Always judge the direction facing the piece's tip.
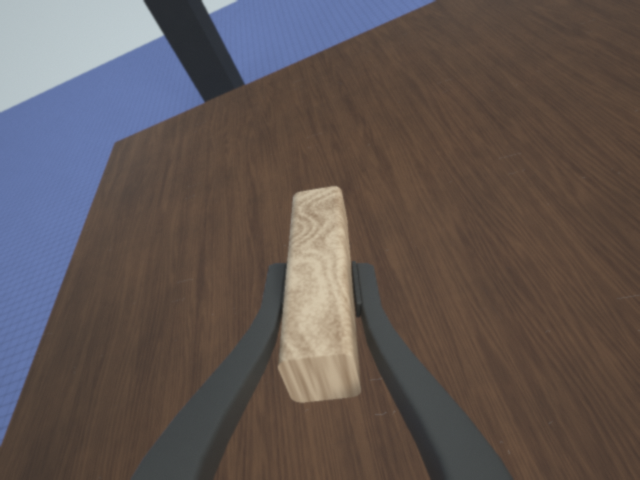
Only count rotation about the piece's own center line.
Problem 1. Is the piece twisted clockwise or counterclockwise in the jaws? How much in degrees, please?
Clockwise, 11°
